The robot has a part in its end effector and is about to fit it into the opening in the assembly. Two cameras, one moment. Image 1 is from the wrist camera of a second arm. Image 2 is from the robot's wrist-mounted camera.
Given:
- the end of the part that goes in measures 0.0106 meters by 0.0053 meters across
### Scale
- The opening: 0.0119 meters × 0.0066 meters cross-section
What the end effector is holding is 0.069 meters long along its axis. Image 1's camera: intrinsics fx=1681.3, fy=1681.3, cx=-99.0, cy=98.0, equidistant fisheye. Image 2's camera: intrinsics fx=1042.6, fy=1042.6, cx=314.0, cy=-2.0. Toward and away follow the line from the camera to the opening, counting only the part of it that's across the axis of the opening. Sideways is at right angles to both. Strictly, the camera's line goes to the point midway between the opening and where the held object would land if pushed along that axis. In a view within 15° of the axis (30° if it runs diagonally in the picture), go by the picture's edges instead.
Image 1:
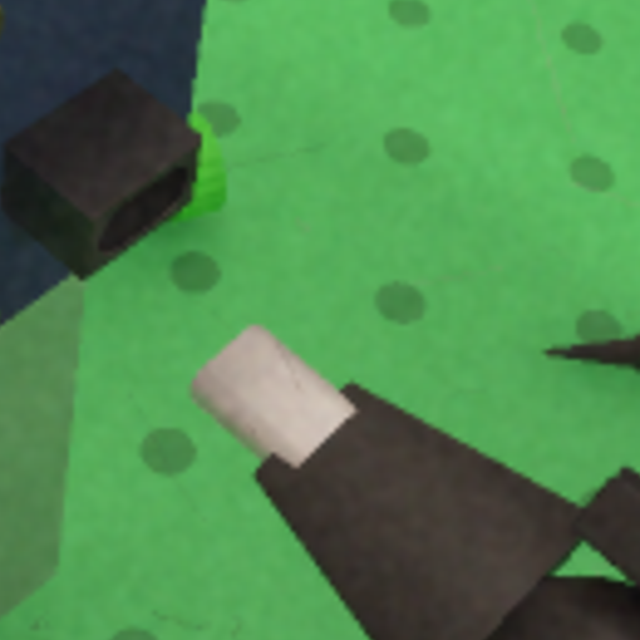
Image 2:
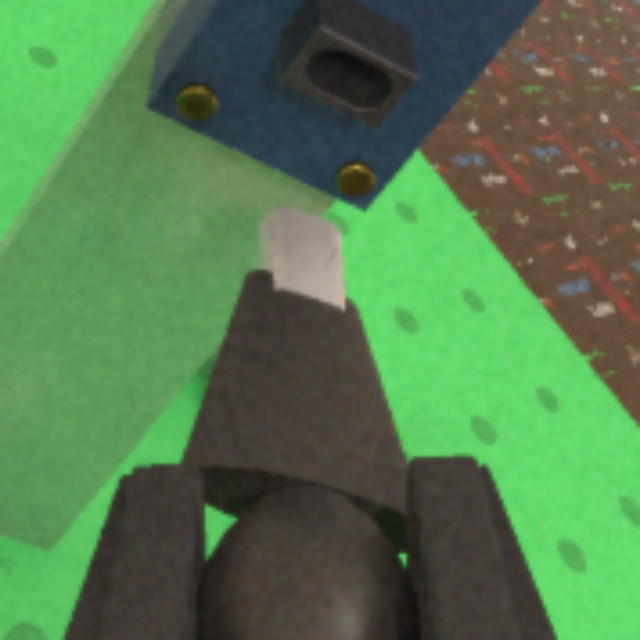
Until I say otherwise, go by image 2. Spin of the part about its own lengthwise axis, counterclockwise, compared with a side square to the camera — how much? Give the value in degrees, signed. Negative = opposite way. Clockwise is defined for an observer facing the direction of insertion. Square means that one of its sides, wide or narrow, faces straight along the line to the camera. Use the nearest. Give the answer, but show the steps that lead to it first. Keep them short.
Across its tip, its midline runs from (265, 216) to (336, 241)
Square to the camera, that would run from (261, 229) to (340, 227)
So it's rolled about 26° clockwise
Answer: -26
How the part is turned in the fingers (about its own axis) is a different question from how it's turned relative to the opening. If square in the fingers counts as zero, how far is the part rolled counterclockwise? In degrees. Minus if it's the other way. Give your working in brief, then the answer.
Across its tip, its midline runs from (265, 216) to (336, 241)
Square in the fingers, that would run from (261, 229) to (340, 227)
So it's rolled about 26° clockwise
Answer: -26
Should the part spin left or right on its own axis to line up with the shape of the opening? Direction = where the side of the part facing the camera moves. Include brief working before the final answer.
Across its tip, its midline runs from (265, 216) to (336, 241)
Matched to the opening, that would run from (267, 213) to (334, 244)
So it's rolled about 6° left
Answer: Right
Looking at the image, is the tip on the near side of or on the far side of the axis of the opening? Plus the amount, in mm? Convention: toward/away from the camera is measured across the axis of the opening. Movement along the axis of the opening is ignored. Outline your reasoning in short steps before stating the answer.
Image 2: tip at (301, 228), opening at (349, 80)
Image 1: tip at (224, 359), opening at (145, 210)
Let g be the gap along the axis, d the offset away from image 2's camera, and s the offset to the right in image 2
s ≈ -7.2 mm
In image 2 it looks 18.0 mm out along the axis: 0.56 g + 0.83 d + 0.04 s = 18.0
In image 1 it looks 15.8 mm out along the axis: 0.92 g + 0.4 d - 0.02 s = 15.8
Solving: g = 10.5 mm, d = 14.9 mm
Answer: Far side, 14.9 mm
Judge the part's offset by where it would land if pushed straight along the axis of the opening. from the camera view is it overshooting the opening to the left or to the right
to the left
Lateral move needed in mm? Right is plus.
7.2 mm
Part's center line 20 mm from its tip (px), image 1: (370, 487)
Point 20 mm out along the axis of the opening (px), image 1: (300, 341)
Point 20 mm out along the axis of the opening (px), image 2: (359, 180)
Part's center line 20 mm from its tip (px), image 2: (304, 353)
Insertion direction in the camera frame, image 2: [-0.03, -0.49, 0.87]
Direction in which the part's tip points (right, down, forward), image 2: [-0.03, -0.49, 0.87]
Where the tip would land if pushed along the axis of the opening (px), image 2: (299, 175)
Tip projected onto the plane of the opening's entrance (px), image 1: (151, 296)
